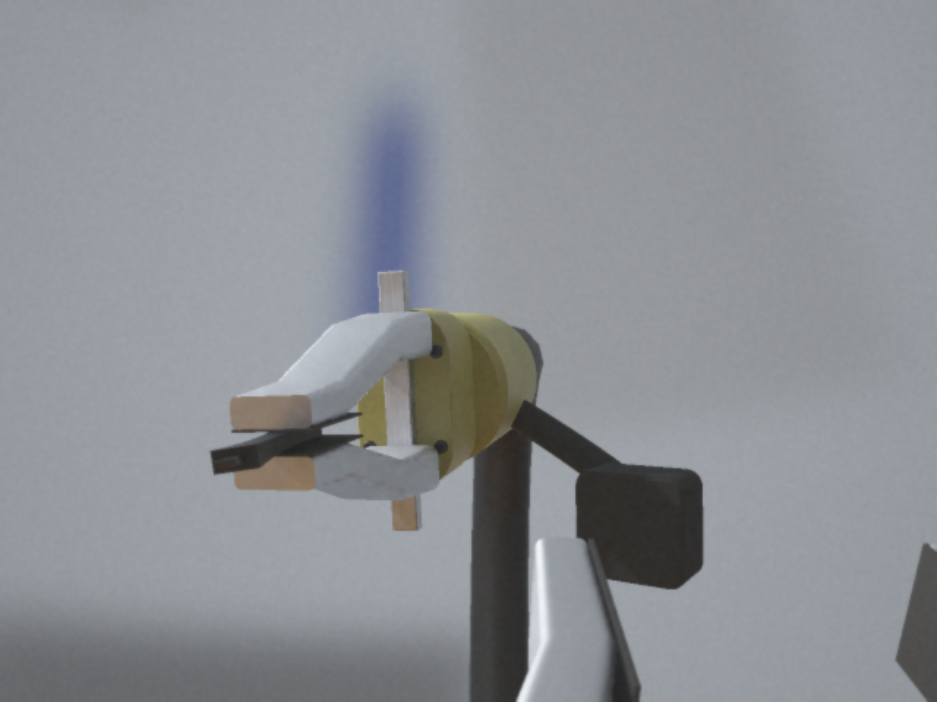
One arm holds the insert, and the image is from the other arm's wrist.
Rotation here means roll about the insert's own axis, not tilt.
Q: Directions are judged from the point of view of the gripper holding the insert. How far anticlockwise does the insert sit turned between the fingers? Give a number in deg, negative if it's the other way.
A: -6
